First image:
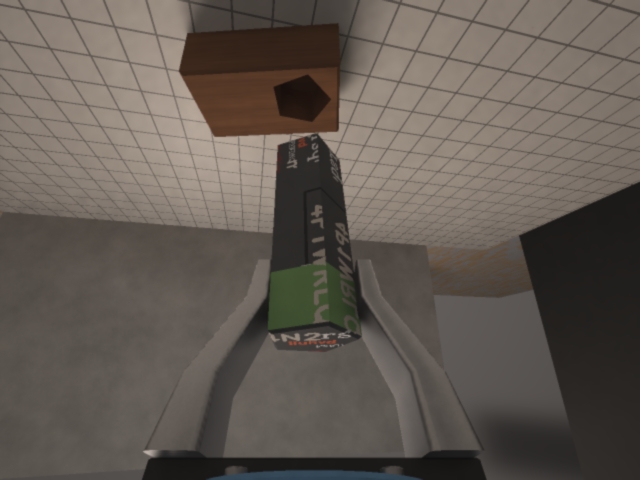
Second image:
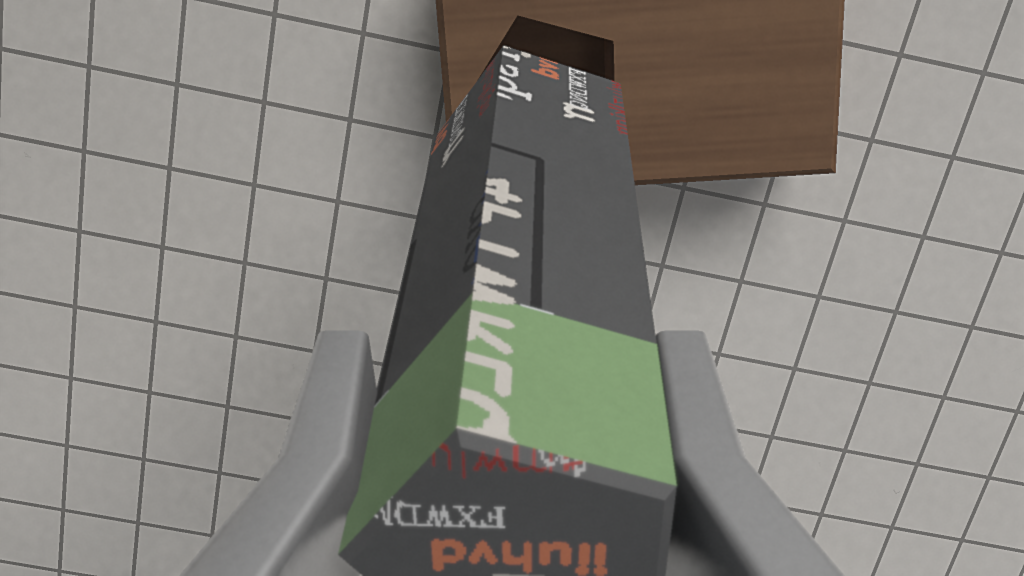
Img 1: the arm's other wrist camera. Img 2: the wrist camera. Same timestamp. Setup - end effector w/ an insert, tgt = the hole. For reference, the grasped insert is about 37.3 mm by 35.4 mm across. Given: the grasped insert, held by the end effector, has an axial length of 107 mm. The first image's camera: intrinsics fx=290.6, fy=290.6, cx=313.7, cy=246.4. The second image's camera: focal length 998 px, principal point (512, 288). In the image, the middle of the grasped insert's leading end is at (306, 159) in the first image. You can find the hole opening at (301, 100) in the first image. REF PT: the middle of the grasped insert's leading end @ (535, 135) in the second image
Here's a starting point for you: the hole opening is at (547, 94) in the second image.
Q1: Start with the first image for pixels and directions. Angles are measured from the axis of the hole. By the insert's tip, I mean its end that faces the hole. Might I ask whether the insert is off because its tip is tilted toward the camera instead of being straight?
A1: No
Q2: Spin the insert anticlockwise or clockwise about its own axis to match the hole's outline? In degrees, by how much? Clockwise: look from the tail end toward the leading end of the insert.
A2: anticlockwise, 4 deg
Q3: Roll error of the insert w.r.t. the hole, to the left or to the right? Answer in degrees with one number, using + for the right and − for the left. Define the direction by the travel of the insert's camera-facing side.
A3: 4
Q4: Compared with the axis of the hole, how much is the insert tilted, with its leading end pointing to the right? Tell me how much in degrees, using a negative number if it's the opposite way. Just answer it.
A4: -1
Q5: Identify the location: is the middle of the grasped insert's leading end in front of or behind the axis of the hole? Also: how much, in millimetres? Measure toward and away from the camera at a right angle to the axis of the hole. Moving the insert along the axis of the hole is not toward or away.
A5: in front, 0.4 mm
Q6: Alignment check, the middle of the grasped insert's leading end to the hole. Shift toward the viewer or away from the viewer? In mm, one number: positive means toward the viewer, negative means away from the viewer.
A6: -0.4
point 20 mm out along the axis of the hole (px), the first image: (300, 125)
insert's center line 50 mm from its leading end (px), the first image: (308, 225)
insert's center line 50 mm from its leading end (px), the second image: (530, 275)
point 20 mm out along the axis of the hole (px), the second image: (550, 110)
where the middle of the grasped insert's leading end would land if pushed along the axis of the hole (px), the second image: (531, 95)
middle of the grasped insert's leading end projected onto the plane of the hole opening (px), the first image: (307, 100)
